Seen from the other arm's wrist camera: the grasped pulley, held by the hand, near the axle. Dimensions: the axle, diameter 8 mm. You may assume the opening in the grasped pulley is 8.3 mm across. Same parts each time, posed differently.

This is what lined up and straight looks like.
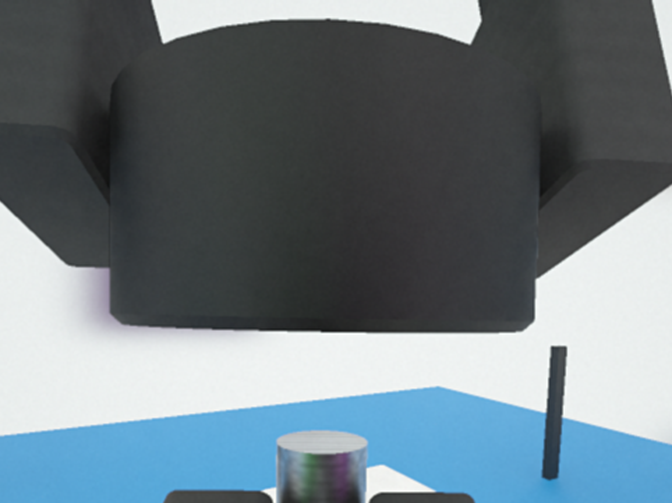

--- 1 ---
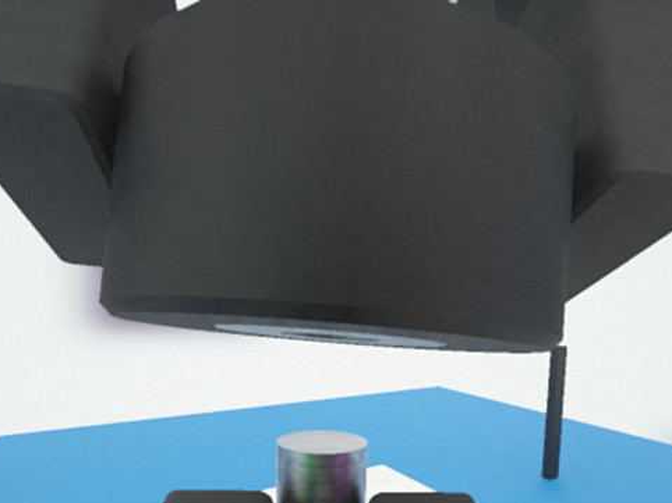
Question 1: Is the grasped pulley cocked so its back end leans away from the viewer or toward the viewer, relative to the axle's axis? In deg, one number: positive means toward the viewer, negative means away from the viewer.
-5
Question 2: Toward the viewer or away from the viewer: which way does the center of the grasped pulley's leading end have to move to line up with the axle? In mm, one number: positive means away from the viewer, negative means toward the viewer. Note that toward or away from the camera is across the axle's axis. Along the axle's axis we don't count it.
3.4
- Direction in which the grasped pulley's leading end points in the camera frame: [-0.08, 1.00, -0.05]

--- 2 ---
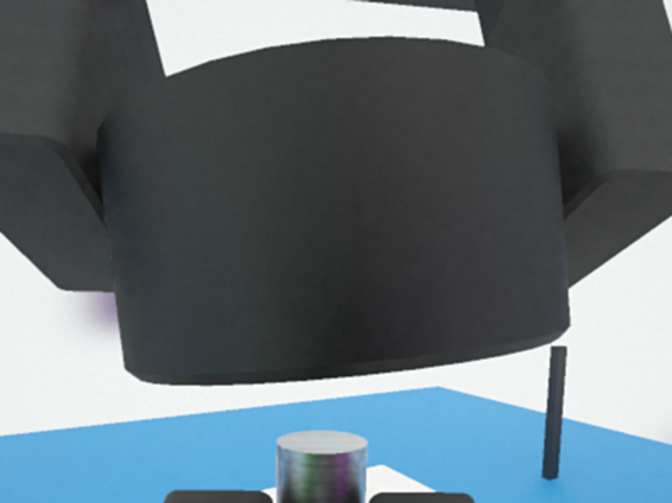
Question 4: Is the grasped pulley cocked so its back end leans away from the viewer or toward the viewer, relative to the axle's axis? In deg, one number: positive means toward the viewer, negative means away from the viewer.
1
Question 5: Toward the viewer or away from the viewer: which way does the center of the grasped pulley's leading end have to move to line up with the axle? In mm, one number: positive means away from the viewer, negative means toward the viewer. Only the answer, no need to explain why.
2.0
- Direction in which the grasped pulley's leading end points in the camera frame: [0.10, 0.99, 0.05]

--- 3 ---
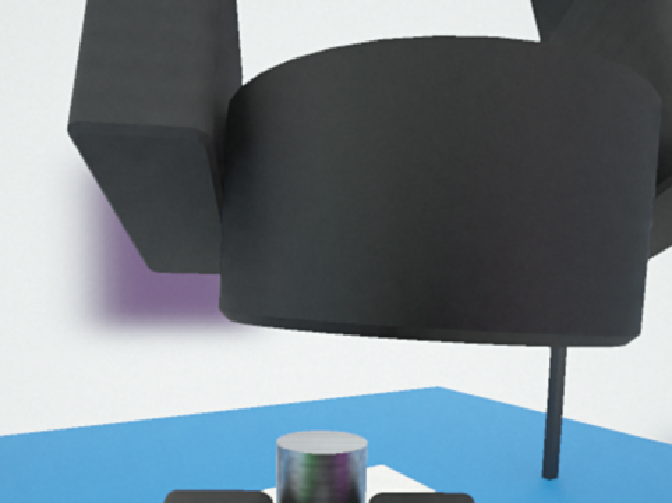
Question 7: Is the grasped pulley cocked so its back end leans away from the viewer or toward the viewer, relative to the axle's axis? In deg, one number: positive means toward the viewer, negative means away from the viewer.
1
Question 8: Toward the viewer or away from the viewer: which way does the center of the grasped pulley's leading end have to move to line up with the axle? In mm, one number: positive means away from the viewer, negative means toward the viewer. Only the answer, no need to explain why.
-1.3
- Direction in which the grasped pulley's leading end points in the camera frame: [-0.05, 1.00, 0.07]

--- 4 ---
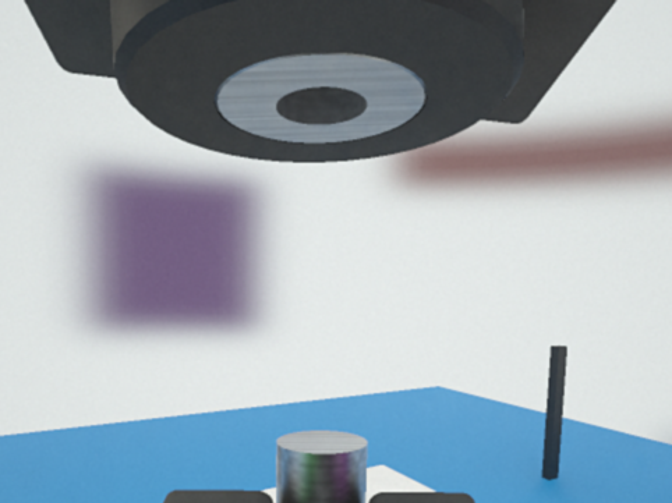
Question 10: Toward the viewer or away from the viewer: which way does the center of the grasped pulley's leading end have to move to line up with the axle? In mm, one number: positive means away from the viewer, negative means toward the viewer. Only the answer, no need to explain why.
-2.1
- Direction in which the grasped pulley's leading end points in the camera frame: [0.04, 1.00, 0.04]

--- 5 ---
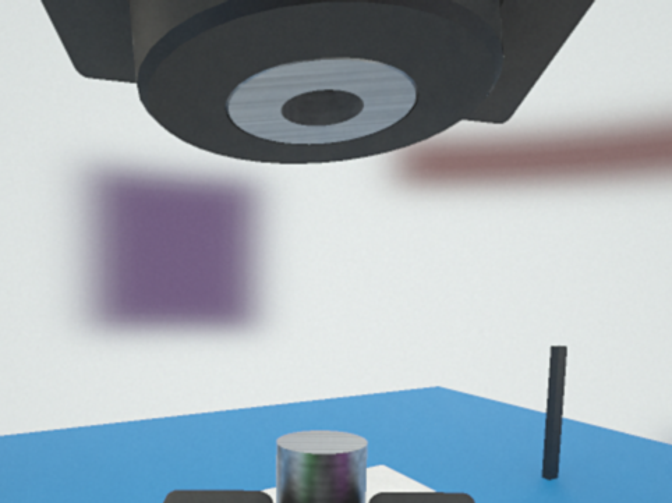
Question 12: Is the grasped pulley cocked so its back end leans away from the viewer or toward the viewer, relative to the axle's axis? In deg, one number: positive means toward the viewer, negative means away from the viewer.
-1
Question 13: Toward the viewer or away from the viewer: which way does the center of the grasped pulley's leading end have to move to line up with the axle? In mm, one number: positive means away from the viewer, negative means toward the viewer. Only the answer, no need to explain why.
-6.7
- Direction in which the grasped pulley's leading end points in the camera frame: [0.08, 1.00, 0.02]

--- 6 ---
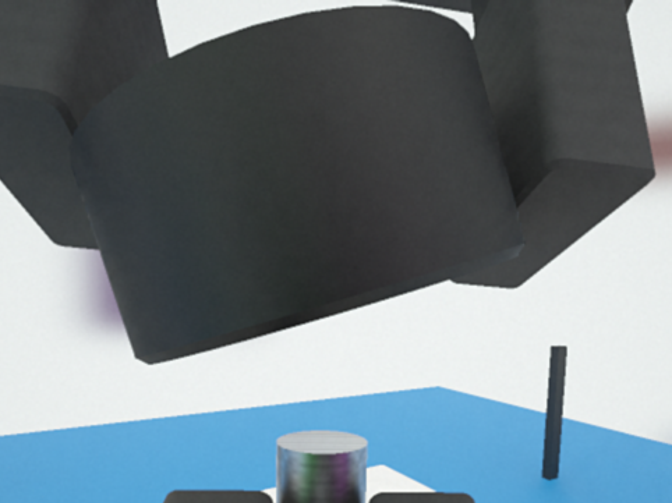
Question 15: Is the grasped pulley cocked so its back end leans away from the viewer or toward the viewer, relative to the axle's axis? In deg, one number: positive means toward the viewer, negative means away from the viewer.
2
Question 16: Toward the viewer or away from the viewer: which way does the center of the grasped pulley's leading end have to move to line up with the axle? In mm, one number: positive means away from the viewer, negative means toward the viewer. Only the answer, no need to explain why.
-1.7
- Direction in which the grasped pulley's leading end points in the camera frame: [0.28, 0.96, 0.08]

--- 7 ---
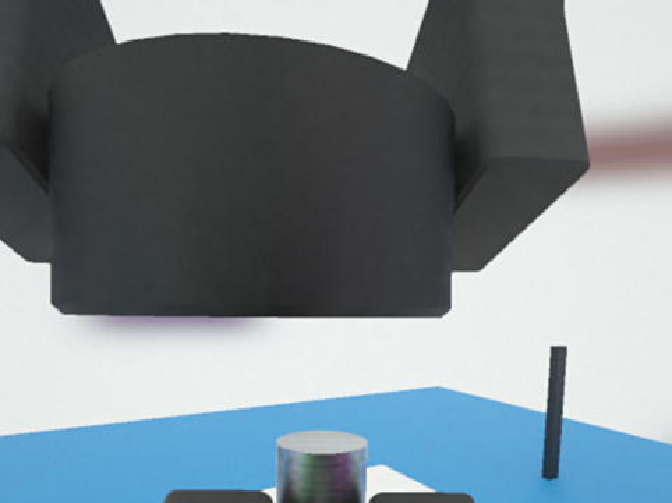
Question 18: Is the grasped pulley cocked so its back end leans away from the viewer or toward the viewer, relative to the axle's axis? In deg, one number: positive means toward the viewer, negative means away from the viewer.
0
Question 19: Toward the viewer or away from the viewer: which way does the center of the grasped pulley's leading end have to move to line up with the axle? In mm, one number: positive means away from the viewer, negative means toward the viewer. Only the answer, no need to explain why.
-3.3
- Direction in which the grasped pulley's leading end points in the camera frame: [-0.01, 1.00, 0.04]
